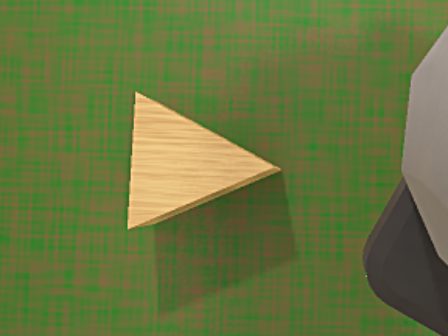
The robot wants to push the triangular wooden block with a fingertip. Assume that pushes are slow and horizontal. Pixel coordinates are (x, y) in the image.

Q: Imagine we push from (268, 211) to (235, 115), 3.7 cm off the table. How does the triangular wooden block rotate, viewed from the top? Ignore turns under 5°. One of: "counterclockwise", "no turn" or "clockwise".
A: counterclockwise

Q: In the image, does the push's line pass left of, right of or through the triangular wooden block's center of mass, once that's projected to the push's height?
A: Right of it

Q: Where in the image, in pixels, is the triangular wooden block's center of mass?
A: (189, 164)

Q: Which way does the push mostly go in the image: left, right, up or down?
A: up
